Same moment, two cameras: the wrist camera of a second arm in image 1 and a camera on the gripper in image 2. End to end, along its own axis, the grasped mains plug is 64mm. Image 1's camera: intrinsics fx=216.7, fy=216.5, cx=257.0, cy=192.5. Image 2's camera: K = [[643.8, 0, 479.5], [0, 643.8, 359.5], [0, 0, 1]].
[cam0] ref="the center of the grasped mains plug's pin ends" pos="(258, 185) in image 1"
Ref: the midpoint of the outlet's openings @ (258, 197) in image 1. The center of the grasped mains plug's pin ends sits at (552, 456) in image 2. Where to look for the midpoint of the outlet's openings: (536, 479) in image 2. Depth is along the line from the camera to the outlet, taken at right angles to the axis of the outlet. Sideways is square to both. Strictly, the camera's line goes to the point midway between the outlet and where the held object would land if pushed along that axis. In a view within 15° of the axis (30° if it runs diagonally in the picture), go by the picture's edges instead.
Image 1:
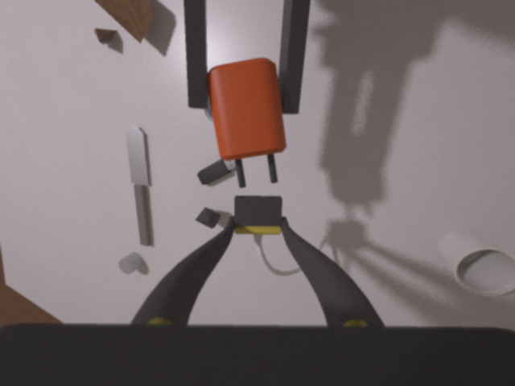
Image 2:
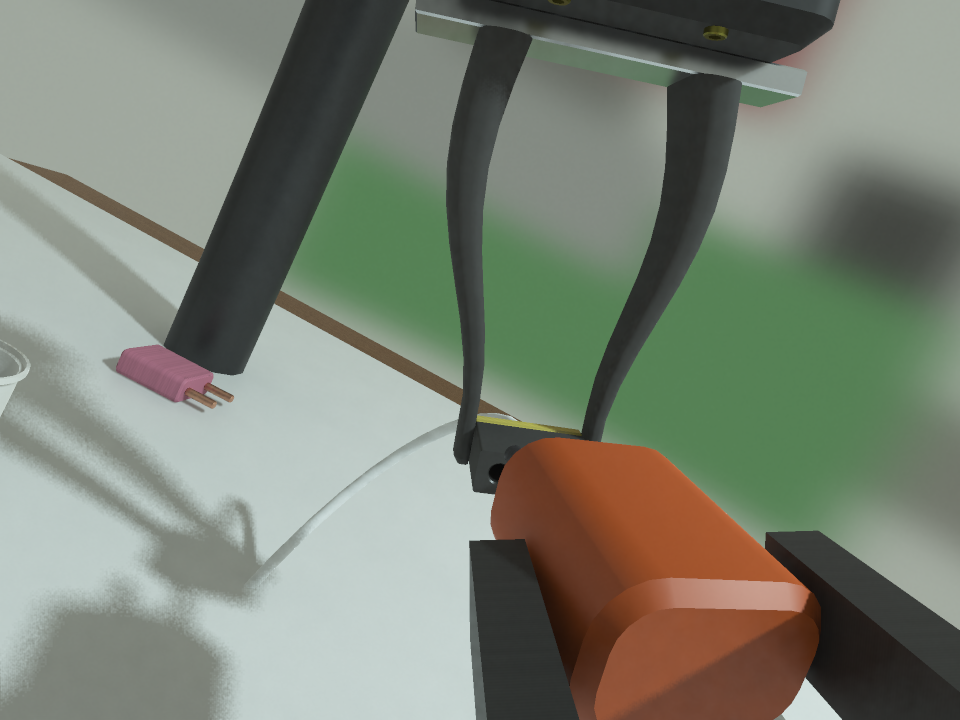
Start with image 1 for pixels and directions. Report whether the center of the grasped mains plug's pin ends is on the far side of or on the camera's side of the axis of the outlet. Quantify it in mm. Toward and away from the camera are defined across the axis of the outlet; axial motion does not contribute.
10.6 mm to the camera's side
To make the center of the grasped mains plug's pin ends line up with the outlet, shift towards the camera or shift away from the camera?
Away
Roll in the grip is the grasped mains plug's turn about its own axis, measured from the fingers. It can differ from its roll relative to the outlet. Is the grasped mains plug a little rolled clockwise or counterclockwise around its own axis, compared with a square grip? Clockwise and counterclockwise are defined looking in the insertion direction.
Clockwise
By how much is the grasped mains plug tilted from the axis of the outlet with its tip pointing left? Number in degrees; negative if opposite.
-9
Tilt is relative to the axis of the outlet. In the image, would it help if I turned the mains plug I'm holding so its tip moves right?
No
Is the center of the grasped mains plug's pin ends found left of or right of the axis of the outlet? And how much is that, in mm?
0.2 mm right
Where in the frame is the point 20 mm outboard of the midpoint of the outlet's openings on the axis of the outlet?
(258, 166)
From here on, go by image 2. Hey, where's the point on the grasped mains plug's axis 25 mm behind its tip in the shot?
(595, 516)
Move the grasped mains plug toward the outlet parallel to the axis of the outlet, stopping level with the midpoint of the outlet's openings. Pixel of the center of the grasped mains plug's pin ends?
(545, 439)
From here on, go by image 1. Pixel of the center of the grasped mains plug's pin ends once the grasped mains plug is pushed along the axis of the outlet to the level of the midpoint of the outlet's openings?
(258, 200)
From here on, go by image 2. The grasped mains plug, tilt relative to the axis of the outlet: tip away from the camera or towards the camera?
Towards
